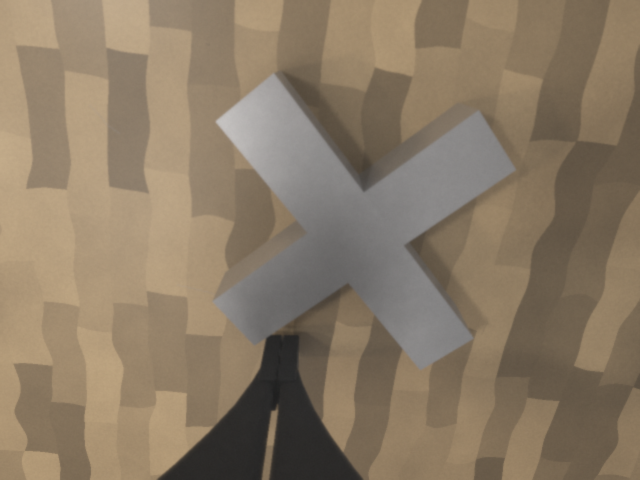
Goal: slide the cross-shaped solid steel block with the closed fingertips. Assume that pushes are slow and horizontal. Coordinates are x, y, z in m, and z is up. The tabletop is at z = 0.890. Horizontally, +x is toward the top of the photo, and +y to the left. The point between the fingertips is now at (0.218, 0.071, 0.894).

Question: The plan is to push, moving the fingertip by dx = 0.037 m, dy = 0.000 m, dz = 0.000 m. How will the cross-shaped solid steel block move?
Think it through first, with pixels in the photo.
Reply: The push goes from (282, 349) to (278, 241).
In the photo, it goes mostly up.
The center of mass is at (353, 227). Projected to the push's height, it's at (352, 220).
The push's line passes left of the center of mass.
Pushing up, left of the center of mass, turns it clockwise.
Answer: It slides, and turns clockwise by about 30° (seen from above).
